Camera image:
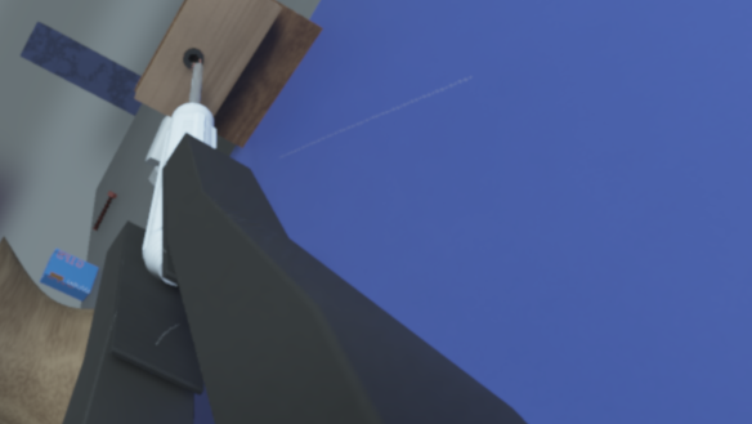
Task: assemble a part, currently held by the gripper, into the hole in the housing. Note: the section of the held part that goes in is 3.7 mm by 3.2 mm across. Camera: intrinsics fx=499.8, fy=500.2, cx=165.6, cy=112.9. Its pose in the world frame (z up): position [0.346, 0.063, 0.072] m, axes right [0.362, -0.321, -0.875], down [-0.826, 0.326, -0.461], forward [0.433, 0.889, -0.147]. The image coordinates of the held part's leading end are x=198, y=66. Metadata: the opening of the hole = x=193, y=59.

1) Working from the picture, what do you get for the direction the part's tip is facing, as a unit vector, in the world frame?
[0.77, 0.63, -0.02]
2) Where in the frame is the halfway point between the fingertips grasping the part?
x=176, y=212
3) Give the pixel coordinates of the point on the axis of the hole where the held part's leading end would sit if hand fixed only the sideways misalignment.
x=193, y=64
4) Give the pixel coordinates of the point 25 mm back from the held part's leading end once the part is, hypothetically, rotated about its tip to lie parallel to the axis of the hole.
x=200, y=86
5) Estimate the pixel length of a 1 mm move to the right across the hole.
2.5
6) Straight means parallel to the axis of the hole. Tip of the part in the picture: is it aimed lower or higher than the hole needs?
higher
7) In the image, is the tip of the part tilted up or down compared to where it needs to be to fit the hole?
up
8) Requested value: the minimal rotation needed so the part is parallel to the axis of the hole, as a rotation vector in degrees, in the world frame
[1, -1, 6]
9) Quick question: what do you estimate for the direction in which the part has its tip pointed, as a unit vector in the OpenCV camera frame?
[0.09, -0.42, 0.90]
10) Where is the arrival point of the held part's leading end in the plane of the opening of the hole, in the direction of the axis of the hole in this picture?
x=197, y=61
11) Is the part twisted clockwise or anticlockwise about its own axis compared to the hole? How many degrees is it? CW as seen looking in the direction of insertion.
Hard to tell from this view: somewhere between 14° clockwise and 20° anticlockwise. I'd look again from closer, or from another side.
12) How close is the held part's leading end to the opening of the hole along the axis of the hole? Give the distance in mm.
Can't tell exactly from nearly end-on: roughly 0 to 17 mm. A side view would help.
